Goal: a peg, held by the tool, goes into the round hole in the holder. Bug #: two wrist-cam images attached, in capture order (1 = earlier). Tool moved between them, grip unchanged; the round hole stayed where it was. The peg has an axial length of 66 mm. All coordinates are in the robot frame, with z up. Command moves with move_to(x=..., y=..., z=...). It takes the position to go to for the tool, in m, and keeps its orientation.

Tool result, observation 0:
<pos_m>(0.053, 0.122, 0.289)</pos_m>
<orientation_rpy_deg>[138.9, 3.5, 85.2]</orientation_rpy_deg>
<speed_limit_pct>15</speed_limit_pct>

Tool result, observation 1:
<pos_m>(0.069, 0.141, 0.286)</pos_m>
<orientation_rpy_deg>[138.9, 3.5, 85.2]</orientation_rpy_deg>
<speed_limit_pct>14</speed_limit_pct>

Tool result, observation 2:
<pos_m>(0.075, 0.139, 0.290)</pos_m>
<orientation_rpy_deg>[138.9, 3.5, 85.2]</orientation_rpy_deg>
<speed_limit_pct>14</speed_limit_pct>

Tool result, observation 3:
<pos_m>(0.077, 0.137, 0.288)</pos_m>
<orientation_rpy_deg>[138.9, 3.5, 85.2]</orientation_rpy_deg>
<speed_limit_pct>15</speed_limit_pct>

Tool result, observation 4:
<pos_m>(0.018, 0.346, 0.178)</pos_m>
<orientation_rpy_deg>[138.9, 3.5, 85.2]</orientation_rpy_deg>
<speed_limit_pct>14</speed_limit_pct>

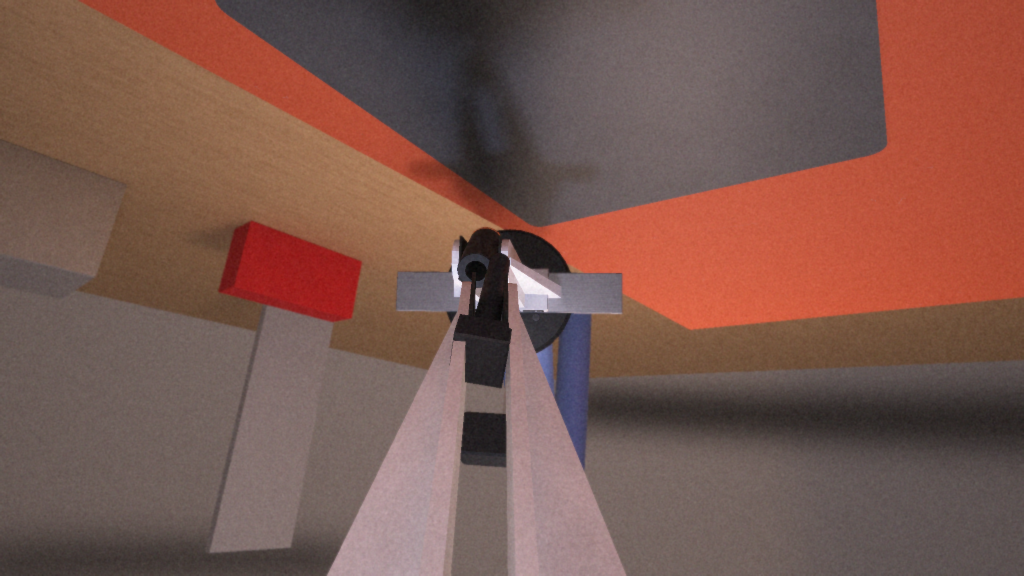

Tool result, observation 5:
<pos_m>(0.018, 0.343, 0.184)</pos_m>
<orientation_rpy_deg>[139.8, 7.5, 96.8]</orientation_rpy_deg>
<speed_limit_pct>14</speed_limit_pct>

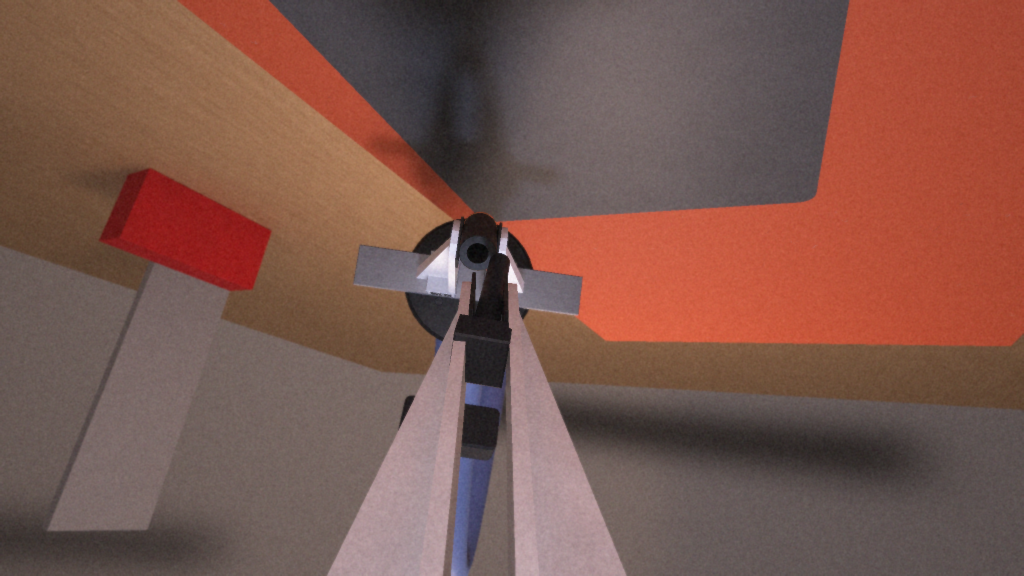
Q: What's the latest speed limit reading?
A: 14%

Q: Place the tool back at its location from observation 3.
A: move_to(x=0.077, y=0.137, z=0.288)
